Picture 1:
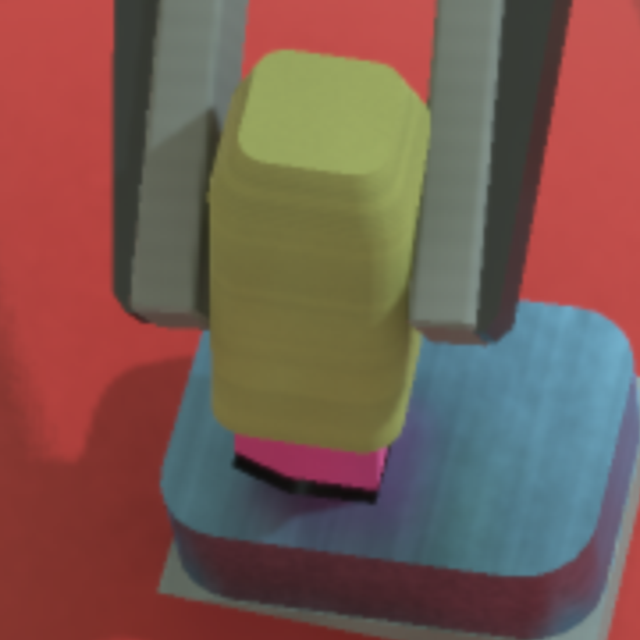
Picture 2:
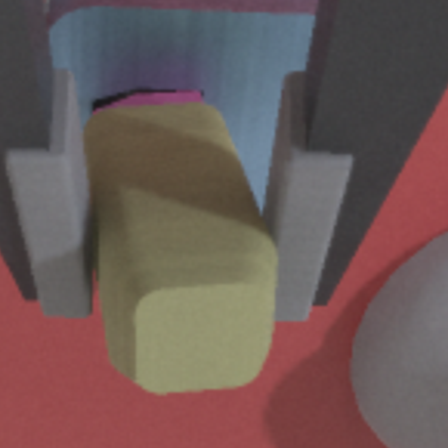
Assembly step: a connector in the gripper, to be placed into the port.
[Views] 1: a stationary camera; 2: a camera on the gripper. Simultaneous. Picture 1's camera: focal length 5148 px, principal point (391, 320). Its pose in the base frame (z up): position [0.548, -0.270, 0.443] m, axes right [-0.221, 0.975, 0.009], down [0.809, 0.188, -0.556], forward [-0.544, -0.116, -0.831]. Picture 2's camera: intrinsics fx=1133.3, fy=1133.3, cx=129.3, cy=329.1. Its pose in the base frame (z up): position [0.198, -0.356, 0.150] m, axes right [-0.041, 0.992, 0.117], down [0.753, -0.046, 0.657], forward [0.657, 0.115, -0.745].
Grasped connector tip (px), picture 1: (316, 424)

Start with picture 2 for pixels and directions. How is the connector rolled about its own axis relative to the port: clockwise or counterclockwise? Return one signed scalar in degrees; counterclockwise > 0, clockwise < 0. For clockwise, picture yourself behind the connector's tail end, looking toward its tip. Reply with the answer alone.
+3
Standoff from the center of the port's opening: 1 mm
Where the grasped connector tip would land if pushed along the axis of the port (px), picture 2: (145, 134)

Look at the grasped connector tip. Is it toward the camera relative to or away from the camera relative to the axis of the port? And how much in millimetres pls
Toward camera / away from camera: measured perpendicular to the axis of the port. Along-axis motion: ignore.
0 mm
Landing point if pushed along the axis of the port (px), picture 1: (318, 433)
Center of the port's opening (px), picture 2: (145, 134)
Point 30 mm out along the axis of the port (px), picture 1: (280, 256)
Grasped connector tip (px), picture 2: (145, 139)
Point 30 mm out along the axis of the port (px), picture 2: (147, 265)
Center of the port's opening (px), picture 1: (317, 434)

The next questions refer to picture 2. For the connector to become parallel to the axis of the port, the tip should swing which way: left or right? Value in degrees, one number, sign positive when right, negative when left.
+7

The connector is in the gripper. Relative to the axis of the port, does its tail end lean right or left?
Right
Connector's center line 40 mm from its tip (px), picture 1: (320, 161)

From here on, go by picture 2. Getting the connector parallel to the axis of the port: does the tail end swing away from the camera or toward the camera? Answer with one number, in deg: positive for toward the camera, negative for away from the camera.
-5

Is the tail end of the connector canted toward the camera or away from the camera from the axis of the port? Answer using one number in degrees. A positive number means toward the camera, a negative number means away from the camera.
+5
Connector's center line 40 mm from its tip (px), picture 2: (189, 302)

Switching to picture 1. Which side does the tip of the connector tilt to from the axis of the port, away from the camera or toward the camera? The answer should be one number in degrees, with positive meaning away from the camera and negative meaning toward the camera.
-2
